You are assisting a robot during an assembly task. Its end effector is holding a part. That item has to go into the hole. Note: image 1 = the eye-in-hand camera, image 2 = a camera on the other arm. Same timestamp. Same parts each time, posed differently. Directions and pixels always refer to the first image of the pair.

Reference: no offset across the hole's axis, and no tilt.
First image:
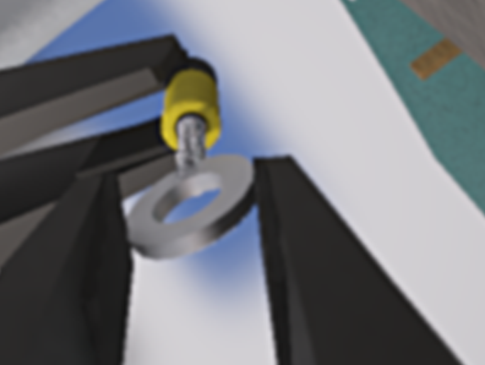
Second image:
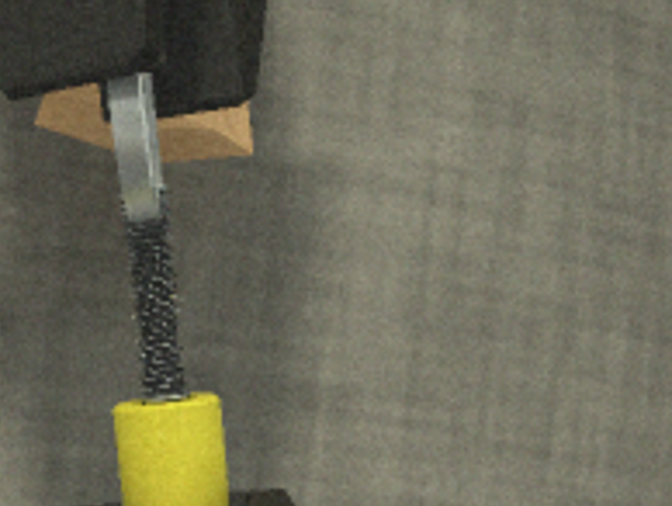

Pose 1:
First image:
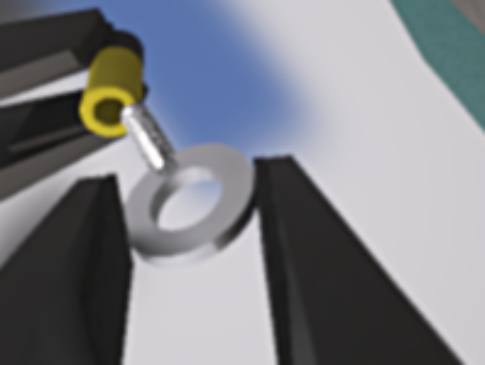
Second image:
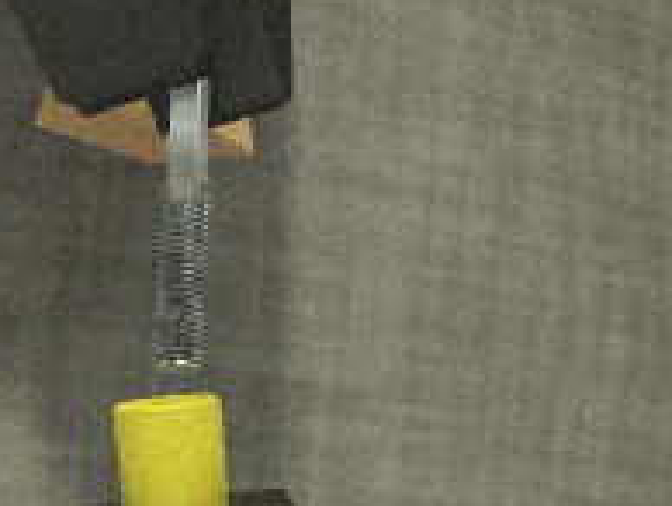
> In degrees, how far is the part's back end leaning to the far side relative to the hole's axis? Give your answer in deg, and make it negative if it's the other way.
-4
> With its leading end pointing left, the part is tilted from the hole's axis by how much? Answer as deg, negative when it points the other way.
19
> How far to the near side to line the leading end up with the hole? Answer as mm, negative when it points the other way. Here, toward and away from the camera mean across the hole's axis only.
-2
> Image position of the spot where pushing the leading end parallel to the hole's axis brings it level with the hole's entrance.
(135, 107)
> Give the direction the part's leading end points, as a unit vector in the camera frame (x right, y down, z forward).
[-0.34, -0.55, 0.76]

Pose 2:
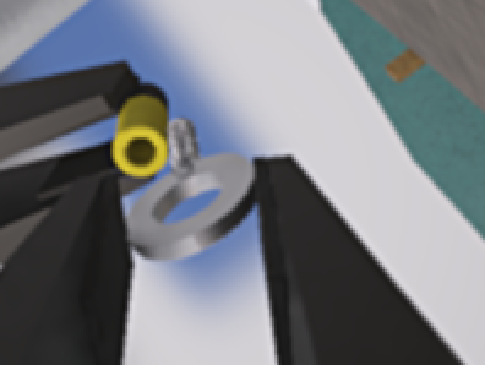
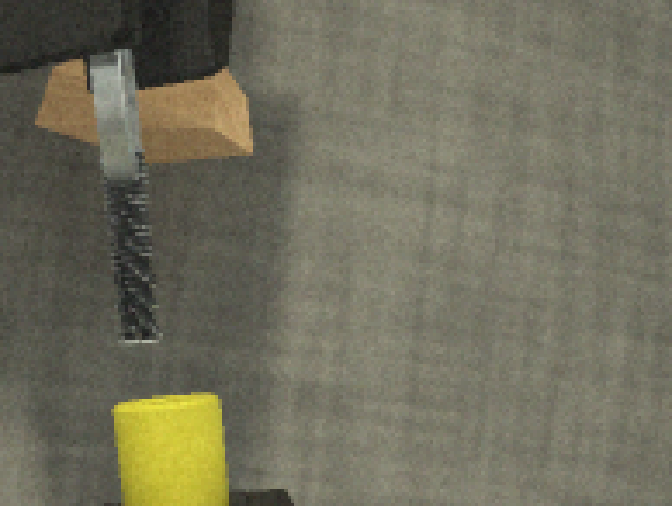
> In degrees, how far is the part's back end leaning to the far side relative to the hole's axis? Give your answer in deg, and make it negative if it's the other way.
0
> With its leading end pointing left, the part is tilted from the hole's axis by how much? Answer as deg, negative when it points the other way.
2
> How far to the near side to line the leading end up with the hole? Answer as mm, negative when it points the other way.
-7
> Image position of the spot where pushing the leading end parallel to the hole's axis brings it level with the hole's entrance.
(181, 117)
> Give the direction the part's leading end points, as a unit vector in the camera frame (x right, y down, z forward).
[-0.06, -0.47, 0.88]

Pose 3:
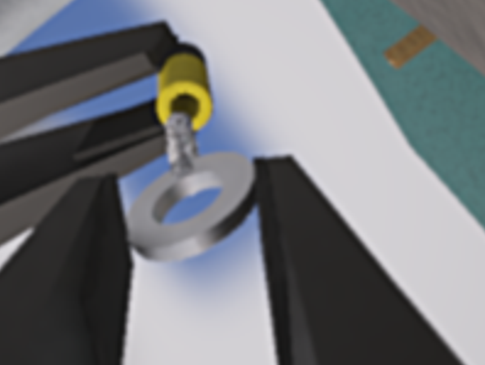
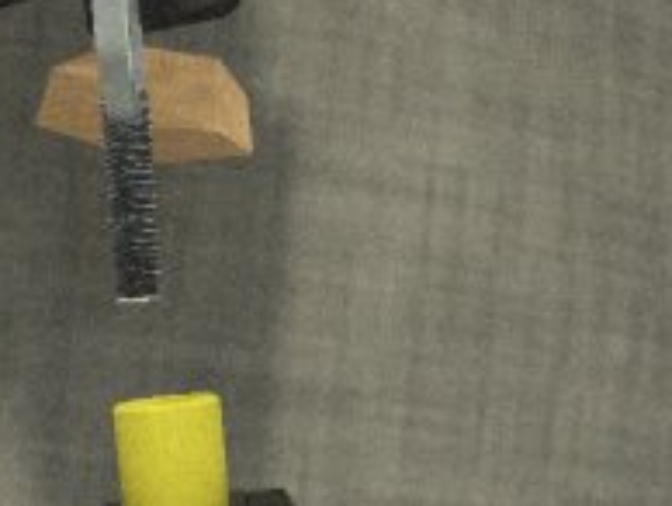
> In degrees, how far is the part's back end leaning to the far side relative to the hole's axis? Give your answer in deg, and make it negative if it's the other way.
1
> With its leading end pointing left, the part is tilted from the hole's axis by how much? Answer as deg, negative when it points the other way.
3
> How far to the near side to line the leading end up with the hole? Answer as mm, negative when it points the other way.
-1
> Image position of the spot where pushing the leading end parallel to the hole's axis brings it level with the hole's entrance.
(178, 103)
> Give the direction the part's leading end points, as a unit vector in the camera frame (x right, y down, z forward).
[-0.07, -0.50, 0.86]

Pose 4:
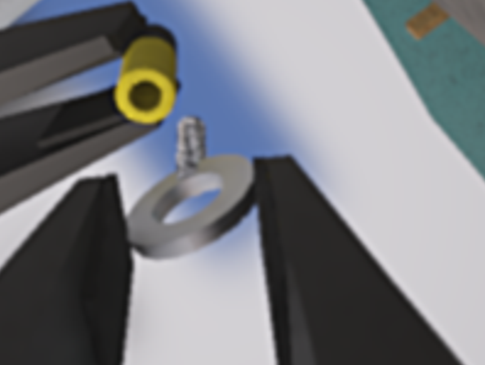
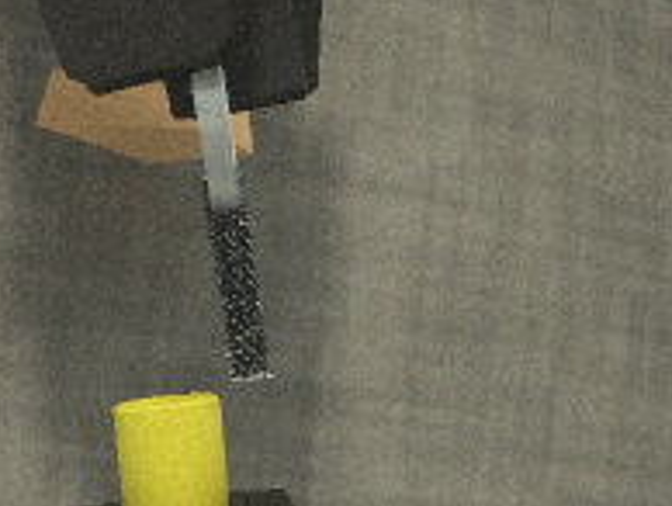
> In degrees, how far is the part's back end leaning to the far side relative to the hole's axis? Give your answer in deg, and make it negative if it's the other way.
-3
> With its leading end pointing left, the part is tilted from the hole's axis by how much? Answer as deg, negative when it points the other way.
0
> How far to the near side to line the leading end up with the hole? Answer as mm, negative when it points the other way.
5
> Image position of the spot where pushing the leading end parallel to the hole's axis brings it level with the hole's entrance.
(191, 125)
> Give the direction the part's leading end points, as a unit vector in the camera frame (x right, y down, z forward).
[0.01, -0.48, 0.88]

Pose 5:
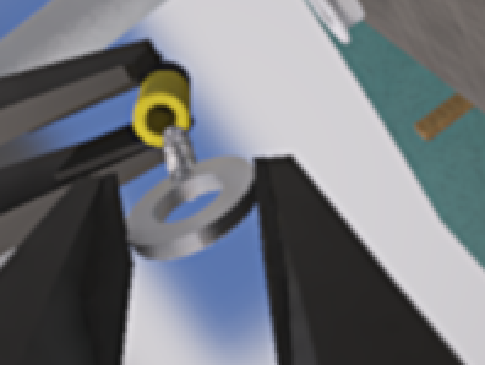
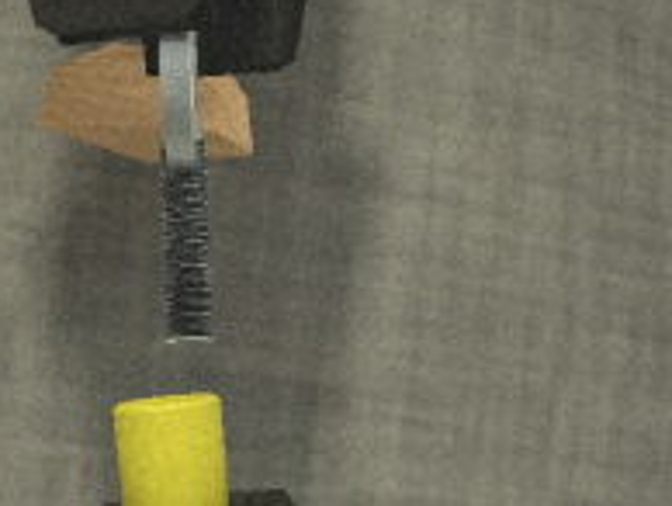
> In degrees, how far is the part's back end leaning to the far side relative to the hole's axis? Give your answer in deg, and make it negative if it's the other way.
0
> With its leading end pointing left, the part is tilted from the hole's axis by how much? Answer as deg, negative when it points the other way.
6
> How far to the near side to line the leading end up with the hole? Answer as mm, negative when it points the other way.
1
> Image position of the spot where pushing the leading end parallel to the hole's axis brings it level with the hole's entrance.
(177, 128)
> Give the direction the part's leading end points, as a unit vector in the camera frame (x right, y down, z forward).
[-0.09, -0.42, 0.90]
